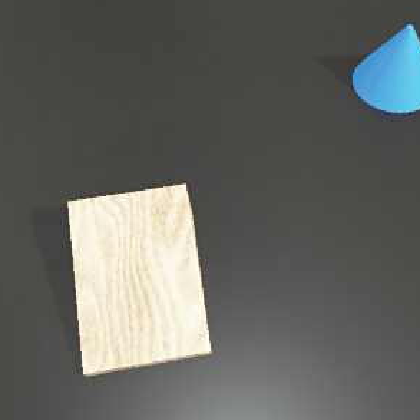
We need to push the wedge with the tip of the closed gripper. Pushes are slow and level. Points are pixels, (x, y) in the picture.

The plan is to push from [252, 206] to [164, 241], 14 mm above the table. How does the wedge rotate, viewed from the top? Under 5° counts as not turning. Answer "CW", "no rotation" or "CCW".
no rotation
